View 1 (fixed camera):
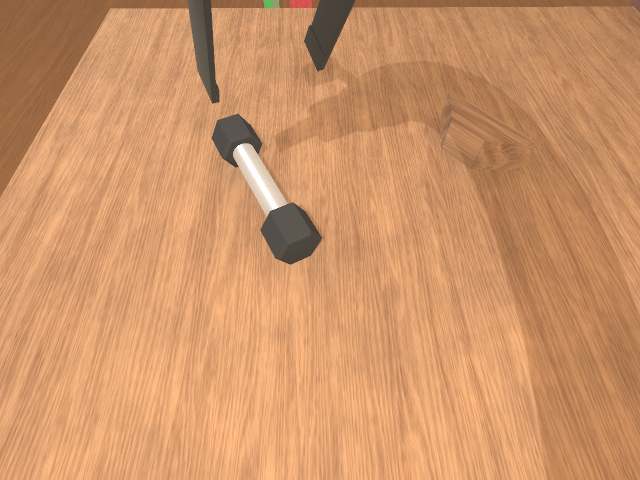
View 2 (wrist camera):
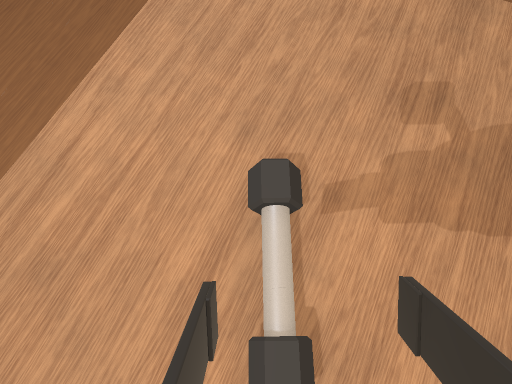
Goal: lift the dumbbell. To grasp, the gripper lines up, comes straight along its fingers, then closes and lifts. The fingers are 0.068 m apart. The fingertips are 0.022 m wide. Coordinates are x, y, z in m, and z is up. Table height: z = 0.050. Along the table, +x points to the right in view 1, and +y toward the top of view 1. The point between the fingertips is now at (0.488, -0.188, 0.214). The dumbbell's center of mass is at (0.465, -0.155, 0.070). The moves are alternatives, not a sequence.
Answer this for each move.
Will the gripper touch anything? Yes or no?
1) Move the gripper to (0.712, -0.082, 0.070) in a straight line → Yes
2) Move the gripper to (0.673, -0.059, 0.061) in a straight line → Yes
